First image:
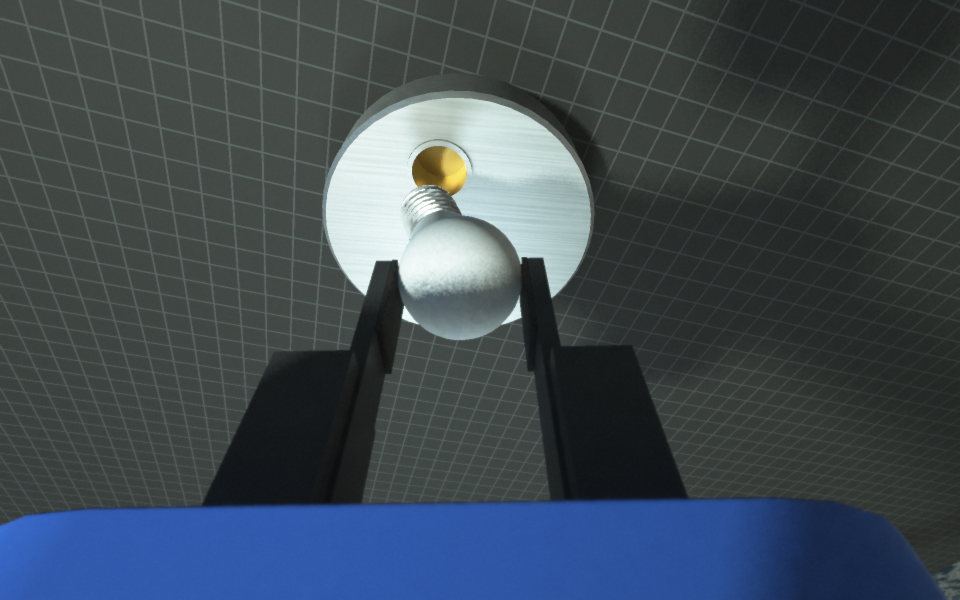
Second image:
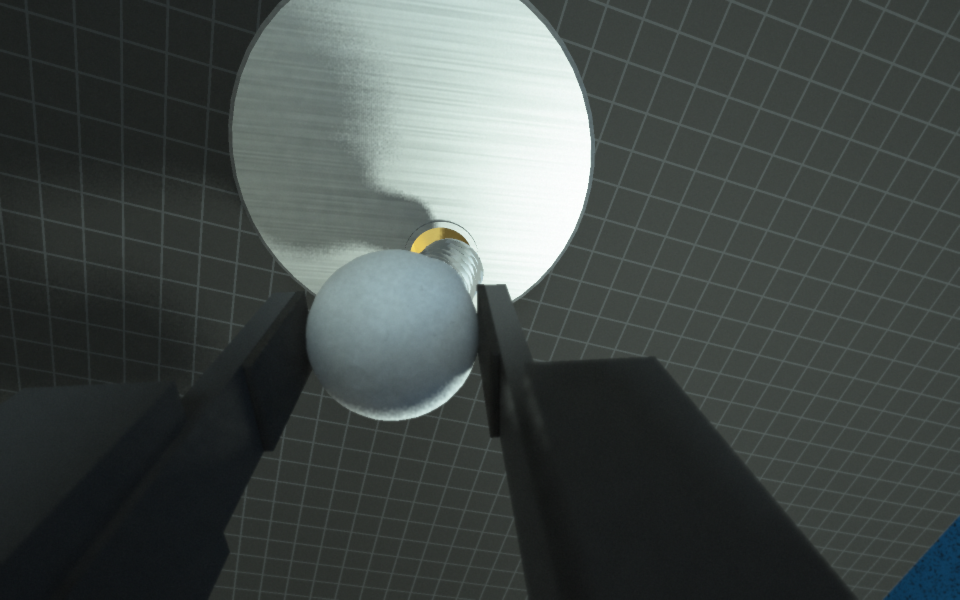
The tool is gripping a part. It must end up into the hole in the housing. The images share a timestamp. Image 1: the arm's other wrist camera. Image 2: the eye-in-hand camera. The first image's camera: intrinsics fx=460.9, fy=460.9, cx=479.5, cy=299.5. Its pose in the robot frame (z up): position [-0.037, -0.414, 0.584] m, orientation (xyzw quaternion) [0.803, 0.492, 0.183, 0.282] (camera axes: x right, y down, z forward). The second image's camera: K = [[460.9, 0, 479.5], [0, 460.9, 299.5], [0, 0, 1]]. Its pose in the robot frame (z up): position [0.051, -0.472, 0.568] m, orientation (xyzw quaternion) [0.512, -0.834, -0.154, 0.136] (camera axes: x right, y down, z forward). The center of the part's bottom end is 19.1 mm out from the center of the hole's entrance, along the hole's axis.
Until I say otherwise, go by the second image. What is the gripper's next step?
Tilt the part's rear end 17.0° right, pivoting on its leading end. Shift the part 3 mm left and 3 mm farther from the camera. Then slide it straight in.
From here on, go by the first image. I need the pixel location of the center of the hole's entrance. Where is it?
(439, 172)
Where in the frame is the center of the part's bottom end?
(427, 209)
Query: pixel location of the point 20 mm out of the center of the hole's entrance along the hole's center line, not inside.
(435, 201)
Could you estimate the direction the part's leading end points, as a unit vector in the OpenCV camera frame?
[-0.31, -0.61, 0.73]
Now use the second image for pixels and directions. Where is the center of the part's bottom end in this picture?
(451, 269)
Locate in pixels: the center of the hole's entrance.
(441, 258)
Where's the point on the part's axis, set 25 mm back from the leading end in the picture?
(416, 309)
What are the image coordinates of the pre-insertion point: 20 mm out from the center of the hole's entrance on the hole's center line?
(440, 283)
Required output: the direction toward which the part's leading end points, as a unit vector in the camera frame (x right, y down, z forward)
[0.23, -0.38, 0.90]
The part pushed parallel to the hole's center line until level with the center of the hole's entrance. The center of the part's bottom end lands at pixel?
(450, 247)
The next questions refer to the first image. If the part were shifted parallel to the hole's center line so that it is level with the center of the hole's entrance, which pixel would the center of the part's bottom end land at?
(431, 182)
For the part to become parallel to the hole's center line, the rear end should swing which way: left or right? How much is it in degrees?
16.8° left
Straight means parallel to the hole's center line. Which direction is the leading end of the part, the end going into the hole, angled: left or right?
left
